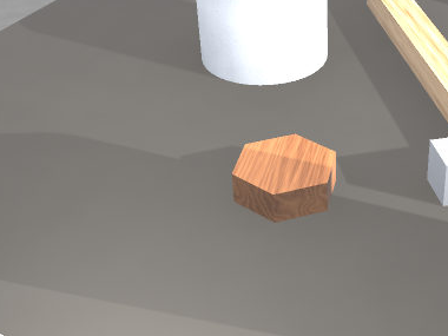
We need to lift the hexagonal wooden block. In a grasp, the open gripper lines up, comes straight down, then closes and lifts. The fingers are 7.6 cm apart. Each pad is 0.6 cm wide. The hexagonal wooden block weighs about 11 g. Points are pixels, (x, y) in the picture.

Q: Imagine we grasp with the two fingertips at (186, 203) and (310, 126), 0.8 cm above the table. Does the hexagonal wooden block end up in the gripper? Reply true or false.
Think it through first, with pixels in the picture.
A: Way in: clear.
The fingers overlap it by 0.6 cm from their tips.
They only catch its edge, so the first finger pushes it aside.
Answer: false
